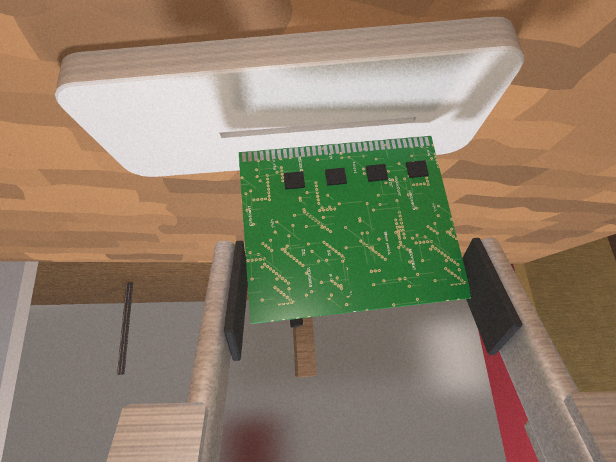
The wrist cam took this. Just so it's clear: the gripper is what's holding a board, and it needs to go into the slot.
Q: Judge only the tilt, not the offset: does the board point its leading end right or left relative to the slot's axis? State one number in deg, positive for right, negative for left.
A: -3
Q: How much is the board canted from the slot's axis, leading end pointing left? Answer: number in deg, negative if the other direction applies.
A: 3
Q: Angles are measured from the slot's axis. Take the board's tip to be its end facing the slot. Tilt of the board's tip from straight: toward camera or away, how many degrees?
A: Toward, 2°
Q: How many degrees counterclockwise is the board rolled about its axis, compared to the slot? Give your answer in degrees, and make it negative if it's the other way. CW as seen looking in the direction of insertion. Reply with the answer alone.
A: -4
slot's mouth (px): (317,127)
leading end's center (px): (336,144)
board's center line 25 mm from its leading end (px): (347,211)
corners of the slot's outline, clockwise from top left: (219,132), (416,116), (414,122), (221,138)
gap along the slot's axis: 7.5 mm
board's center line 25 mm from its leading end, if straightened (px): (343,210)
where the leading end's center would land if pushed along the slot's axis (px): (334,126)
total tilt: 4°
